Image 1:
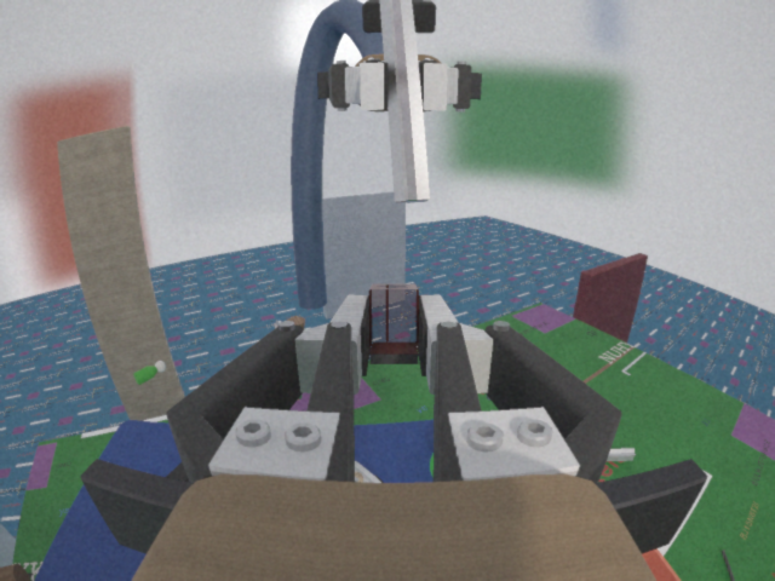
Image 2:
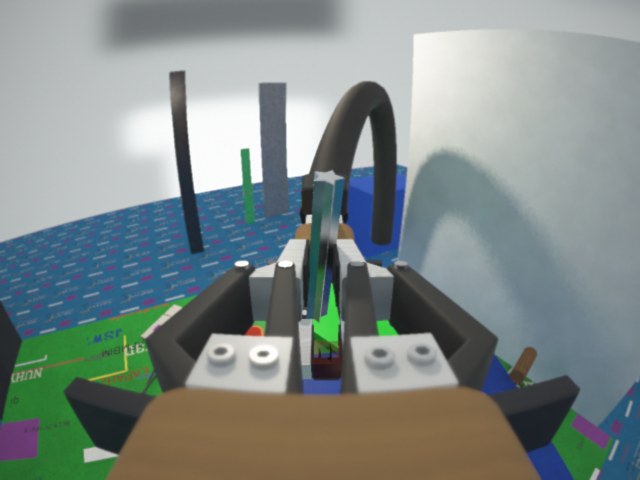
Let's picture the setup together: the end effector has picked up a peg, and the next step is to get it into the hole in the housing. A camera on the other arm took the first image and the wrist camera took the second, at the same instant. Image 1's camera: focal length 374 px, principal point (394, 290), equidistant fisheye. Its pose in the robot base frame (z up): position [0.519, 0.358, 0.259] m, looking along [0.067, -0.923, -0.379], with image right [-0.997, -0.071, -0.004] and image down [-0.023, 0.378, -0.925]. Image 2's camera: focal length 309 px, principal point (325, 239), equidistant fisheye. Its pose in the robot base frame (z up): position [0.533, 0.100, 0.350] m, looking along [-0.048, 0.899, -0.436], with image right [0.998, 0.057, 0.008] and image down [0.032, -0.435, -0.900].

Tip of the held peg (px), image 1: (413, 201)
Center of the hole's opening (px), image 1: (394, 286)
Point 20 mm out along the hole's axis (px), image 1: (394, 230)
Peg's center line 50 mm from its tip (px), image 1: (402, 65)
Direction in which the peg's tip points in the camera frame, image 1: [0.07, 0.98, 0.16]
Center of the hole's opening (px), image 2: (327, 352)
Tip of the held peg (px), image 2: (315, 314)
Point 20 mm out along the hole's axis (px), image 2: (327, 335)
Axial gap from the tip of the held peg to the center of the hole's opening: 30 mm
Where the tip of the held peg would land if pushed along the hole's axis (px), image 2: (316, 341)
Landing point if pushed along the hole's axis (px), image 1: (413, 289)

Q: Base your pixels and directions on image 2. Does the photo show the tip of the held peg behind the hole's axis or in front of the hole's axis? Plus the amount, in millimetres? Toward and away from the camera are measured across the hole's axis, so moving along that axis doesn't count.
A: Behind, 8 mm

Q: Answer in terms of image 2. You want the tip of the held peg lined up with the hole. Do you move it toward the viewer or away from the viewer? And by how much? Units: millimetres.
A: Toward, 8 mm

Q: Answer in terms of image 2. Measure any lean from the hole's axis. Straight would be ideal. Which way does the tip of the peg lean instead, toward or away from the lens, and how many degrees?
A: Toward the lens, 2°

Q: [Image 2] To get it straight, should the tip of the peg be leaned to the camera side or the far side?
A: Lean it 2° to the far side.

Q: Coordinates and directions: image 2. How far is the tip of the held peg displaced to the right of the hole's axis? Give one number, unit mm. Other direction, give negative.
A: -7

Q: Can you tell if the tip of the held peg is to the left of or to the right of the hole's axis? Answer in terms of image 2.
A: Left

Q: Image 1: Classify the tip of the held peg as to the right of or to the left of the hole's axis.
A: Right

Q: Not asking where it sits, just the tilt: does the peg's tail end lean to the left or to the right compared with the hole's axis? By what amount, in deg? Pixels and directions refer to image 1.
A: Left, 4 deg
